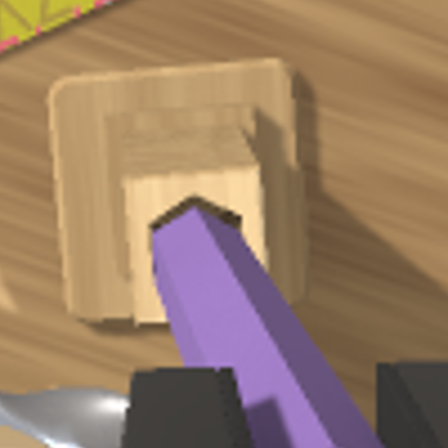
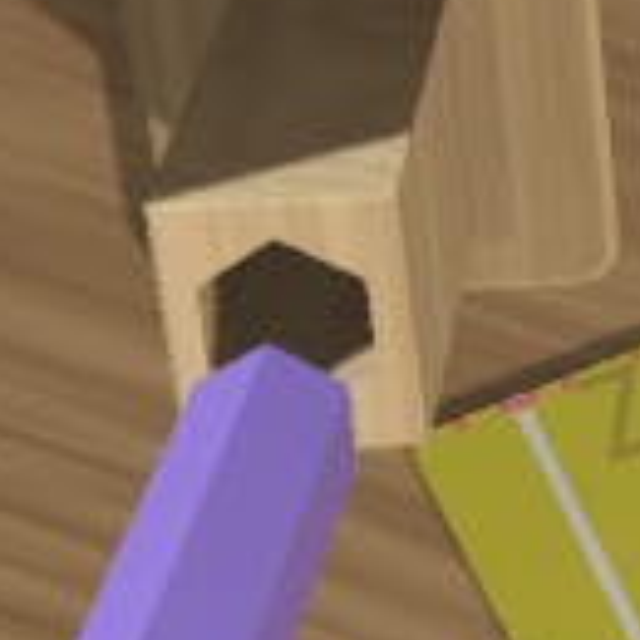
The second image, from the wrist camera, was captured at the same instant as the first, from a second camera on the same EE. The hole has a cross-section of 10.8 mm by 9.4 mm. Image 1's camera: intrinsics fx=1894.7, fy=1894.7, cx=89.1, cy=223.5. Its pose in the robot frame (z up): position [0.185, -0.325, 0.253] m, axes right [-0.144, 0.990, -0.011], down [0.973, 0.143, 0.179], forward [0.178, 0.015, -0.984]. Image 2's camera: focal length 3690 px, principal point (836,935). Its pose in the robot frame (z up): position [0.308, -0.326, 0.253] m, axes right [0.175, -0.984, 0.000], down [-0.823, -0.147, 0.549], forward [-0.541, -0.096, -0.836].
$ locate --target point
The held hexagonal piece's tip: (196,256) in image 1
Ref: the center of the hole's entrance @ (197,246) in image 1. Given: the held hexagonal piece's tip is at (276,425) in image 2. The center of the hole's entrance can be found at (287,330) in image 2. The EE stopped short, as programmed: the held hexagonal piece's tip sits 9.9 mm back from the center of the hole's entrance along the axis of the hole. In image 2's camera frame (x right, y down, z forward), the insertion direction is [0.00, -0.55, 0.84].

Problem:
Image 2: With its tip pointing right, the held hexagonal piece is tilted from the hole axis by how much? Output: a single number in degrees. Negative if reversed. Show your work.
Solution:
Tip at (276,425)
20 mm back along its center line: (202,606)
If it were straight, that would be at (223,604)
The difference has a component of 19.6 px left
At about 21.04 px/mm, that's 19.6 / 21.04 = 0.9 mm
Its back end leans asin(0.9 / 20) = 3° that way, so its tip points right
=> 3
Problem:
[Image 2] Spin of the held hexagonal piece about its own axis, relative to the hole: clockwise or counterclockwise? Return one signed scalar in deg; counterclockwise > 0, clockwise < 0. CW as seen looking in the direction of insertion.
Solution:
-3
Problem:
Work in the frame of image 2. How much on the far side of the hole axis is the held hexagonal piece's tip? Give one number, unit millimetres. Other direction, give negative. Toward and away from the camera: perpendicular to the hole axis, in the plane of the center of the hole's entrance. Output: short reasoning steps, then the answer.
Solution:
Tip at (276,425), hole at (287,330)
Gap along the axis ≈ 9.9 mm
Pushed straight in, it lands at (298,347)
Its miss has a component of 12.5 px away from the camera
Scale that way ≈ 16.51 px/mm
Offset = 12.5 / 16.51 = 0.8 mm
=> 0.8
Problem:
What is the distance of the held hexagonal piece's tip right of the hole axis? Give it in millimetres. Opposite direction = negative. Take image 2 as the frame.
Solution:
0.8
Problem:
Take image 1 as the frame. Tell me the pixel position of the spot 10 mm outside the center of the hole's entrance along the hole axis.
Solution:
(202,266)
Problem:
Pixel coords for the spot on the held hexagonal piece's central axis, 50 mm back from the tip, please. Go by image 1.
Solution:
(264,391)
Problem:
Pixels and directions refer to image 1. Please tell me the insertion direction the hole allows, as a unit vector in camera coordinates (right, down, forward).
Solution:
[0.01, -0.18, 0.98]
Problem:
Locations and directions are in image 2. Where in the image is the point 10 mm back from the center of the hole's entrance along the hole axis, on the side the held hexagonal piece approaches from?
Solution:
(263,408)
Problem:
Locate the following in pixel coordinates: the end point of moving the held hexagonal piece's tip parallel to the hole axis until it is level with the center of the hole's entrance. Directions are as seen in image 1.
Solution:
(191,236)
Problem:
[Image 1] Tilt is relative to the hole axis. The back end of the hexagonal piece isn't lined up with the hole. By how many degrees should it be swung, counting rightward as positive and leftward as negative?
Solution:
-3°
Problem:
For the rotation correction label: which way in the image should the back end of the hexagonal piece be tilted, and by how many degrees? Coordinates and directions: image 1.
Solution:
Left, 3°
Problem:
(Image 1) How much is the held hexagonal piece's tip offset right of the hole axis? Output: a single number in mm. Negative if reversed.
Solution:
-0.6
